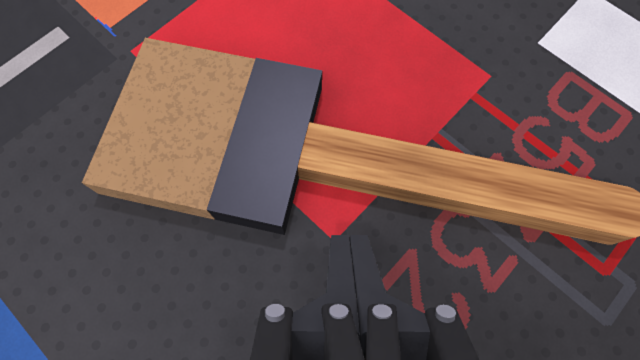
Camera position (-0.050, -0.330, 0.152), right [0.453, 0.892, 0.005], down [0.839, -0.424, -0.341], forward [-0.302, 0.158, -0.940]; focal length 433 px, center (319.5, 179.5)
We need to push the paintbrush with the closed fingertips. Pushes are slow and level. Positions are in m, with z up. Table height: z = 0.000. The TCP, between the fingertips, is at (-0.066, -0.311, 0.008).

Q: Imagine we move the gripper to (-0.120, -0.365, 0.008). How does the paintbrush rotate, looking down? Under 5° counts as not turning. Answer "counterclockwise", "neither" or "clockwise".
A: neither
